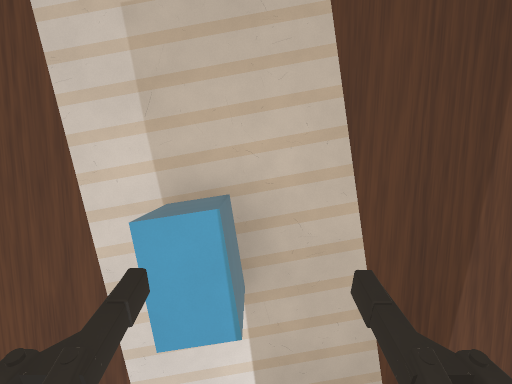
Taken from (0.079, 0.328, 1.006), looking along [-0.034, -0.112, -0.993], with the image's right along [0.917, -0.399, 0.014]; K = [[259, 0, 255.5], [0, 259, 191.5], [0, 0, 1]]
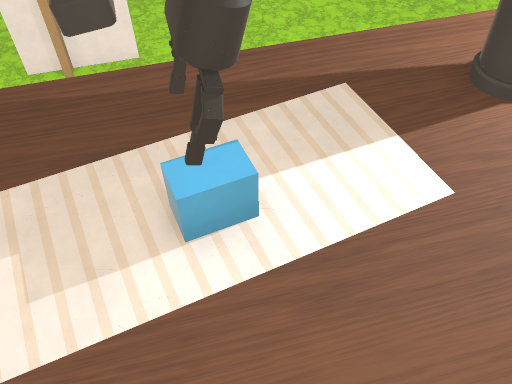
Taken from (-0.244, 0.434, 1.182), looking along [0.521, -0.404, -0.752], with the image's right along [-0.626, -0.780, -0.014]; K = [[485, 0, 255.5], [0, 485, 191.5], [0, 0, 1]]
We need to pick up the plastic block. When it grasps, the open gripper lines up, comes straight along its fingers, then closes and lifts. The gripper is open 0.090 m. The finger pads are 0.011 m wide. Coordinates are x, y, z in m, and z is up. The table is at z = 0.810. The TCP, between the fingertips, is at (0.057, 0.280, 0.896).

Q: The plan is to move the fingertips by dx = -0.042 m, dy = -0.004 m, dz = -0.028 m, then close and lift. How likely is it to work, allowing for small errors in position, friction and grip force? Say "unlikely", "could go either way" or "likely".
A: could go either way

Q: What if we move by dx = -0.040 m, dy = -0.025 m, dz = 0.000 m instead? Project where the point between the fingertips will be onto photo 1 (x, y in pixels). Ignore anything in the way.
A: (193, 361)

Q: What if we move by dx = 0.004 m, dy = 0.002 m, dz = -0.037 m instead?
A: (255, 245)

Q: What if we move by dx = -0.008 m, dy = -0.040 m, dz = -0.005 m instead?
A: (268, 356)

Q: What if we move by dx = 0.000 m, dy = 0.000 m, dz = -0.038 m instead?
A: (251, 251)

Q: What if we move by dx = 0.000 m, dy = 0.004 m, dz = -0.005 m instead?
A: (247, 268)

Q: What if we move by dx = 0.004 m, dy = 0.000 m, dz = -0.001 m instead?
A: (259, 276)

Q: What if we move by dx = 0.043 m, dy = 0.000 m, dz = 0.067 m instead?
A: (467, 360)

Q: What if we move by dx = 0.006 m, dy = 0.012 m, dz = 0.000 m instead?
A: (253, 252)
